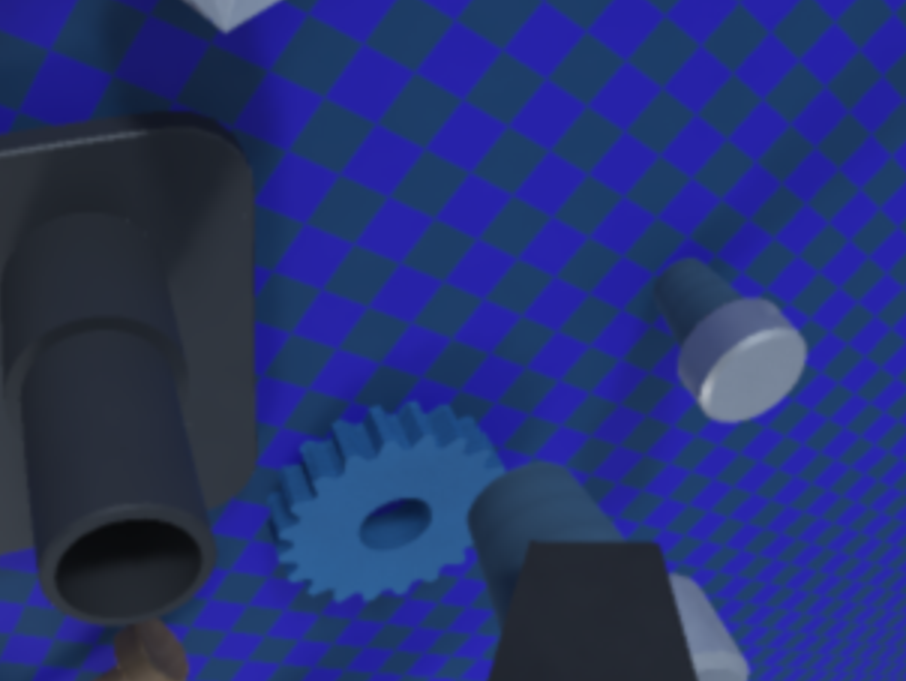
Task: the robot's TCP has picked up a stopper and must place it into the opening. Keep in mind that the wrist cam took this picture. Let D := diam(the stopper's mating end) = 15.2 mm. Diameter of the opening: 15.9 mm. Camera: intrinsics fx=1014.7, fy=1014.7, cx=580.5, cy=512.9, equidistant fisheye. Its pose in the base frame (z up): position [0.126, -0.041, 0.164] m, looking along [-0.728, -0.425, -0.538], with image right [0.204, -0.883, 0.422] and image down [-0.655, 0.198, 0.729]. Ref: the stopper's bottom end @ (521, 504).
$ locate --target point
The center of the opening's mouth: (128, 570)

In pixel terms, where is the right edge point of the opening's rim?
(198, 544)
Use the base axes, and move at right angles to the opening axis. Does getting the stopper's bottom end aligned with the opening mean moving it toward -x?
yes
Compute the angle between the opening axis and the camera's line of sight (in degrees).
51°
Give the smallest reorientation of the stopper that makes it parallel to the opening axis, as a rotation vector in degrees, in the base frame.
[0, 0, 0]
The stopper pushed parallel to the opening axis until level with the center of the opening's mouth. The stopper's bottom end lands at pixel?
(486, 438)
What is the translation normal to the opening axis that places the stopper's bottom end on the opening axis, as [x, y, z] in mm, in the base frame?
[-9.4, 39.0, 0.0]
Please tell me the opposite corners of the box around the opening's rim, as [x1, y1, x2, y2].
[54, 518, 202, 618]
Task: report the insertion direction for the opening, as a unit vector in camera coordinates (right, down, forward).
[-0.42, -0.73, 0.54]
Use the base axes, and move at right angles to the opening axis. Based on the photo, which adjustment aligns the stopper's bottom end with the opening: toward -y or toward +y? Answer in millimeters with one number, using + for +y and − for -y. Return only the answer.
39.0
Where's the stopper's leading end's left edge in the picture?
(467, 524)
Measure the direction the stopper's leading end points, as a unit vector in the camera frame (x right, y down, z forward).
[-0.42, -0.73, 0.54]
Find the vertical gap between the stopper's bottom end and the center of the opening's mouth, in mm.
9.6 mm
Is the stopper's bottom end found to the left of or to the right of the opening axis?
right
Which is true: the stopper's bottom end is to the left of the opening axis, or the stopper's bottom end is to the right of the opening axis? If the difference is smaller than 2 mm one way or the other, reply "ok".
right
